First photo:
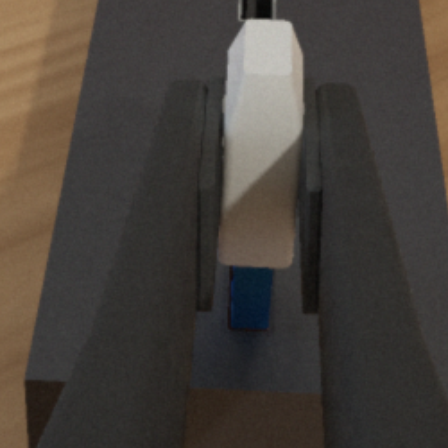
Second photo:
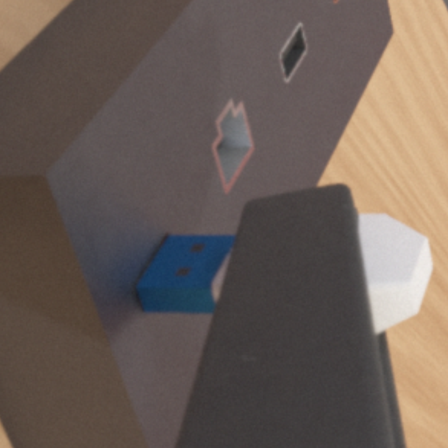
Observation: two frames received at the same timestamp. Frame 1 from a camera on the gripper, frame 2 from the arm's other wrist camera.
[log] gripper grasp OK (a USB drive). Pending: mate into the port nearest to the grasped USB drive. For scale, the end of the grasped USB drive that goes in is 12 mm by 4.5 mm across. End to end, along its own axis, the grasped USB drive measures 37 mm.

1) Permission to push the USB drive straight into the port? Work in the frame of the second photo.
Yes. It's lined up and straight, so push it straight in.
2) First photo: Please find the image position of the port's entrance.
(248, 293)
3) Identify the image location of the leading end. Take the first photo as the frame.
(250, 293)
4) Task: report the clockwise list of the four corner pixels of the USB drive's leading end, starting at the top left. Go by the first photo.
(233, 257), (269, 259), (268, 330), (230, 328)
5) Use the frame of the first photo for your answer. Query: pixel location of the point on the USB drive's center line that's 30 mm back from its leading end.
(264, 97)
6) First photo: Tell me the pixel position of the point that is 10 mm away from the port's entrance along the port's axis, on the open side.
(252, 232)
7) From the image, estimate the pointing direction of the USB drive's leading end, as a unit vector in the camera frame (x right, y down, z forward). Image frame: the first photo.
[-0.05, 0.83, 0.56]
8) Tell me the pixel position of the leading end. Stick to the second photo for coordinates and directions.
(156, 273)
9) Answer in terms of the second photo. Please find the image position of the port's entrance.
(155, 271)
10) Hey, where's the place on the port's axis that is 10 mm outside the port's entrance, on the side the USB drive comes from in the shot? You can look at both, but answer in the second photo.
(223, 271)
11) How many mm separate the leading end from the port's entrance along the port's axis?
0.2 mm
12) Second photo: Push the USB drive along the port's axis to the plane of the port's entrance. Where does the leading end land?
(155, 273)
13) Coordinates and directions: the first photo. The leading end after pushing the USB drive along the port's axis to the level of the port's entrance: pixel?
(250, 294)
